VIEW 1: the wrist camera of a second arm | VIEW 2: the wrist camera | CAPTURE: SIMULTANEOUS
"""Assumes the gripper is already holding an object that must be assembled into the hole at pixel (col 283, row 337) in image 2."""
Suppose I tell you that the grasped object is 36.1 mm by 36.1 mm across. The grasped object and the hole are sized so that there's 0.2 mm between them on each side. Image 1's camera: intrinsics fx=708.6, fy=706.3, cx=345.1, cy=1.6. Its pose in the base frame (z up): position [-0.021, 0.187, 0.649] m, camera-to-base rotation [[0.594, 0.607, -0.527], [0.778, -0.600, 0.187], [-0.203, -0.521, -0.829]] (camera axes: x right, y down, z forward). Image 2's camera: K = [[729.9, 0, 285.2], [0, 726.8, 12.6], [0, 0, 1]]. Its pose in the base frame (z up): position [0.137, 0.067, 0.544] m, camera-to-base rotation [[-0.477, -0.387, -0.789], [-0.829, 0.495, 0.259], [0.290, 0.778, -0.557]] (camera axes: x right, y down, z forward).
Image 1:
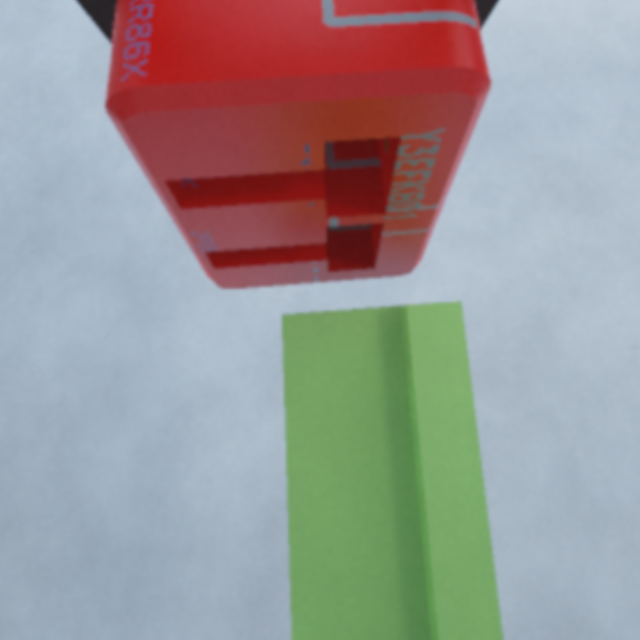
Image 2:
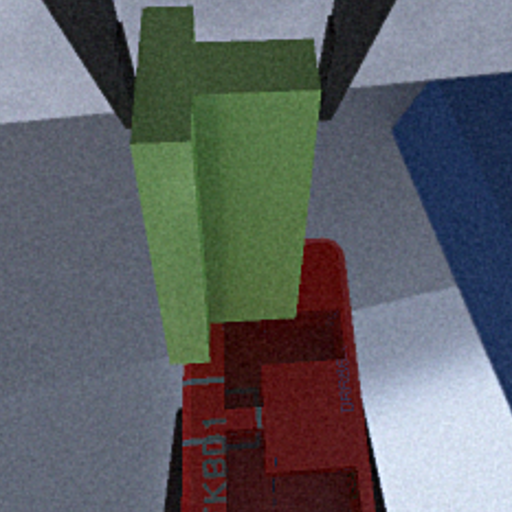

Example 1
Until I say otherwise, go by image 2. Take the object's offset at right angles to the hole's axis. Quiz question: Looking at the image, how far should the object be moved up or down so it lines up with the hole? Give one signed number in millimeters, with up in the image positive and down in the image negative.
-8.8 mm
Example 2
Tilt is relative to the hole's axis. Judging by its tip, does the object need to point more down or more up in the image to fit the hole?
up
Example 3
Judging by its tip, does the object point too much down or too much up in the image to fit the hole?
down
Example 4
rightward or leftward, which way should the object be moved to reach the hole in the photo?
rightward
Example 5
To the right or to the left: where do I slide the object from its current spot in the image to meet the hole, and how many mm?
To the right, 15.4 mm
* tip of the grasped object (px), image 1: (365, 307)
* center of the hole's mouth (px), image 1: (294, 254)
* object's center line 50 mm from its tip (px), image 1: (386, 591)
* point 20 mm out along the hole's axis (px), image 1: (298, 357)
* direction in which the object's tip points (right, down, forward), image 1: [-0.07, -0.92, 0.39]
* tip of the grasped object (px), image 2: (233, 298)
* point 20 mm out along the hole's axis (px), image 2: (286, 322)
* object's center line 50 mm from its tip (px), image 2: (231, 208)
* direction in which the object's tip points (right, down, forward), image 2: [-0.04, 0.72, 0.69]
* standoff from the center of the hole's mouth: 10.0 mm
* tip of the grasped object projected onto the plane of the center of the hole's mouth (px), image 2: (233, 306)
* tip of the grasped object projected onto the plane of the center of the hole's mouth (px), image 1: (361, 261)
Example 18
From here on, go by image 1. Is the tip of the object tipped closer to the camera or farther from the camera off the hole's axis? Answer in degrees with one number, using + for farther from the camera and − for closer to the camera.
-11
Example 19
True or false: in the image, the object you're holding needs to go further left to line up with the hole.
True
